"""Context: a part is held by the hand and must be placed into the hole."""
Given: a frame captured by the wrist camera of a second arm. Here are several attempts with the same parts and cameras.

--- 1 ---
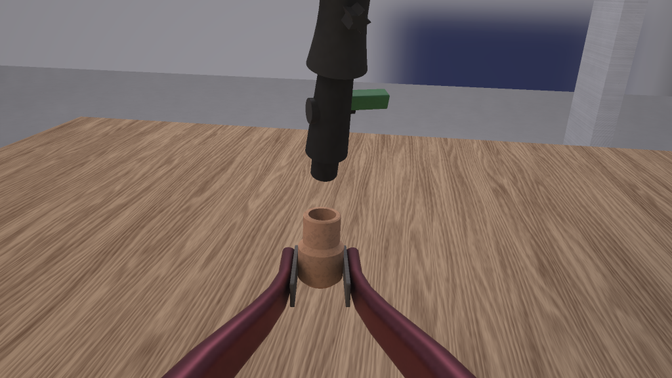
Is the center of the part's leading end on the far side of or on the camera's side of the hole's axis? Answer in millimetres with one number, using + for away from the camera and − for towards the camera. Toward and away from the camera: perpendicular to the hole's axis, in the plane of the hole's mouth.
3

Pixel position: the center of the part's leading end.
(323, 173)

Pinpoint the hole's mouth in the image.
(322, 214)

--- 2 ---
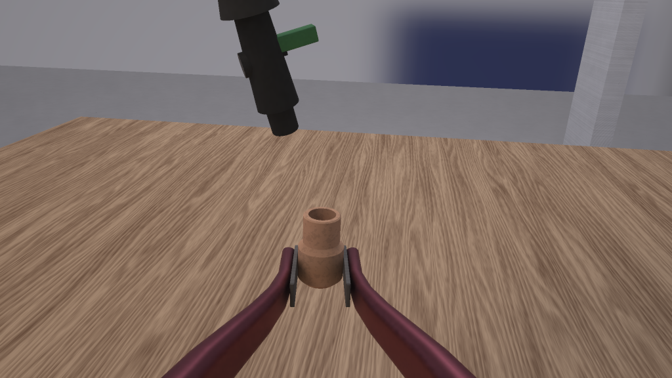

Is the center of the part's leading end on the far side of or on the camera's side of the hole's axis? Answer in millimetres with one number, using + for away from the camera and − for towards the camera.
6

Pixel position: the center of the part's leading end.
(285, 130)

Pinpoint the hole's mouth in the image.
(322, 214)

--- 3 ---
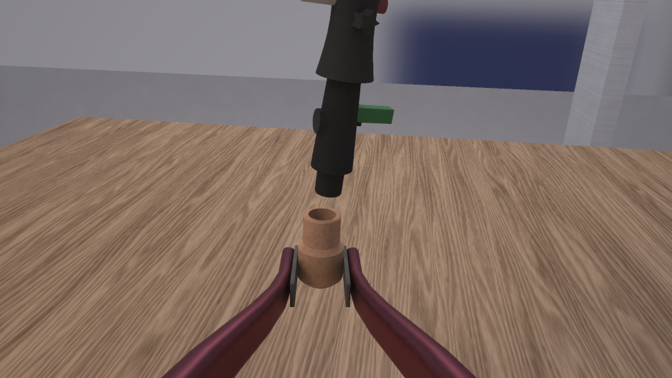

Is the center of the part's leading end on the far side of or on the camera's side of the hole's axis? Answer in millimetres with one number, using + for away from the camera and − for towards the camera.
0

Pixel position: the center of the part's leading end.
(327, 192)

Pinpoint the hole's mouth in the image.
(322, 214)

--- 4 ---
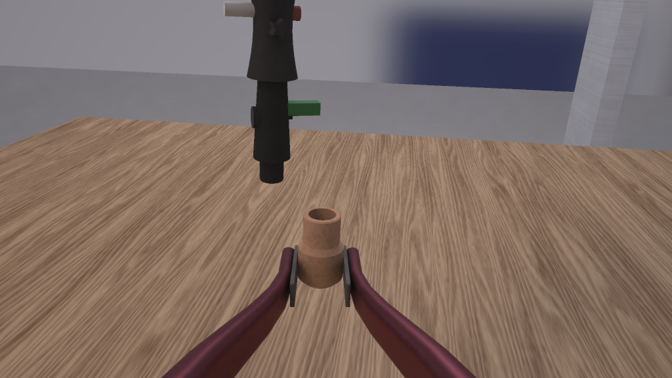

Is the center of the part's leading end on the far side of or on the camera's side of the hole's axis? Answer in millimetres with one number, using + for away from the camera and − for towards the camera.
22

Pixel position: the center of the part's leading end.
(271, 179)

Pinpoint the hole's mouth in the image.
(322, 214)

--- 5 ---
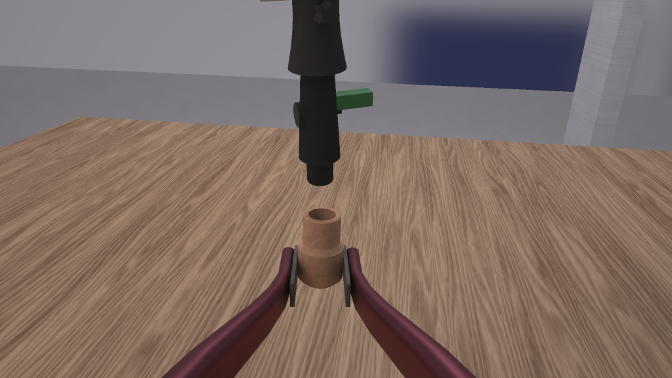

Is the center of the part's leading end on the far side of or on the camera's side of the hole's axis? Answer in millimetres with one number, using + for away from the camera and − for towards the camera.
4

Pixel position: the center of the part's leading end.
(320, 179)

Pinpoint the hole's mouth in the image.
(322, 214)

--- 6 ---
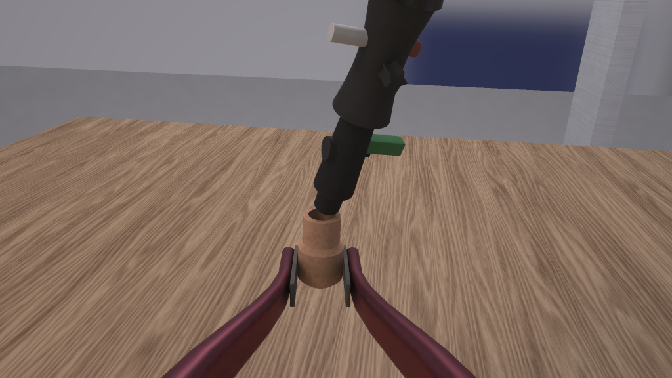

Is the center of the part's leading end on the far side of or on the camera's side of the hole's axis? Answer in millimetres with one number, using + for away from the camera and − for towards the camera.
1

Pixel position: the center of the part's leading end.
(326, 206)

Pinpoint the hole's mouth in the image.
(322, 214)

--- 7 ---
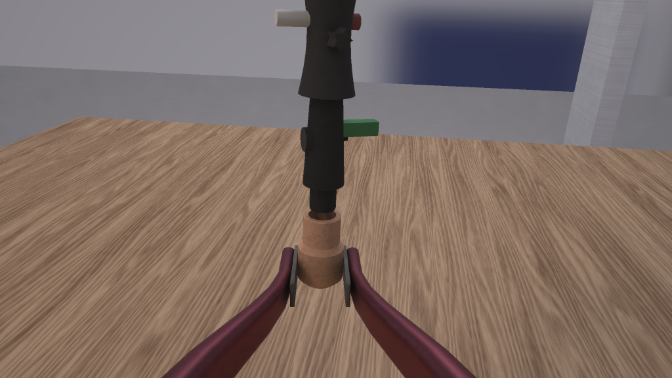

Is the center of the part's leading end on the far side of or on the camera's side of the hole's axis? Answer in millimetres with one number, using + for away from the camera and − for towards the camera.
0

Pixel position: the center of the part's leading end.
(322, 207)

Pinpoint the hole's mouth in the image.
(322, 214)

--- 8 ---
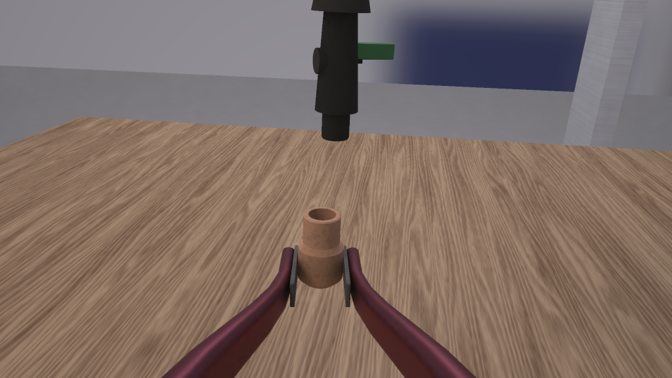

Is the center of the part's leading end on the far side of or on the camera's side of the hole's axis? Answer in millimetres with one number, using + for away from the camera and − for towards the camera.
3

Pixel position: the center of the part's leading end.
(335, 137)

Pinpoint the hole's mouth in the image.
(322, 214)
